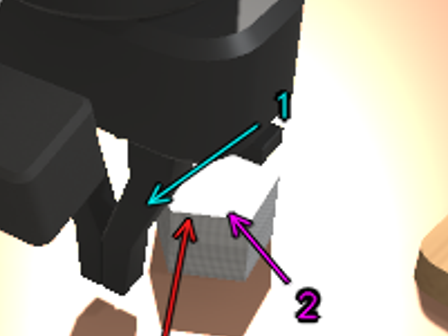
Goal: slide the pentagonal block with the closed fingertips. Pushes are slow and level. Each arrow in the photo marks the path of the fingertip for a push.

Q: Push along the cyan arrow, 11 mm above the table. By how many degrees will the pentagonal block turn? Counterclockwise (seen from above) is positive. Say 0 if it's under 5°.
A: 55
